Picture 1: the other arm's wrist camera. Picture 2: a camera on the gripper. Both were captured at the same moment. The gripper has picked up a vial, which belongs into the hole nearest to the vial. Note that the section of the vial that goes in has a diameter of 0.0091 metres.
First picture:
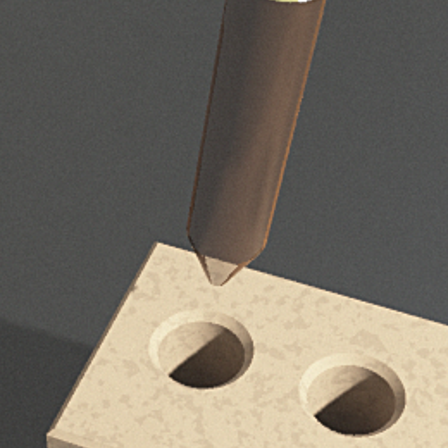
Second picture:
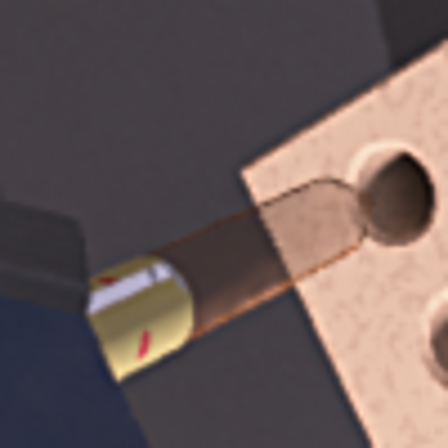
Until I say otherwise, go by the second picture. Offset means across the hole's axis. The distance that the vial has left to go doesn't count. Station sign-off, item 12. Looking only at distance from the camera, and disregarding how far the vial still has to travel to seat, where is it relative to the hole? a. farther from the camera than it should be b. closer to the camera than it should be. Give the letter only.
b
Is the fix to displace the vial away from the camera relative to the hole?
Yes
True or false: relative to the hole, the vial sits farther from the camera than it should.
False
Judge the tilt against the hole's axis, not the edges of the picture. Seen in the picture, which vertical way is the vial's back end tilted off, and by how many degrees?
Down, 7°
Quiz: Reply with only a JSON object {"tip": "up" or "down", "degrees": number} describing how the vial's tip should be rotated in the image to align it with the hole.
{"tip": "down", "degrees": 7}
